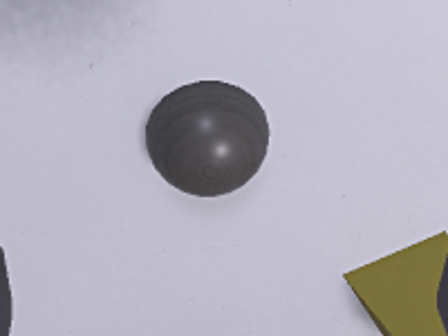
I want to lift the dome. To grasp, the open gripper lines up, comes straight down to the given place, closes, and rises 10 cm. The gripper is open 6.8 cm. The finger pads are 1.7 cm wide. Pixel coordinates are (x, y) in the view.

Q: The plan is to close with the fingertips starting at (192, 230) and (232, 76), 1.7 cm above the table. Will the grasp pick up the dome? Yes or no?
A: No
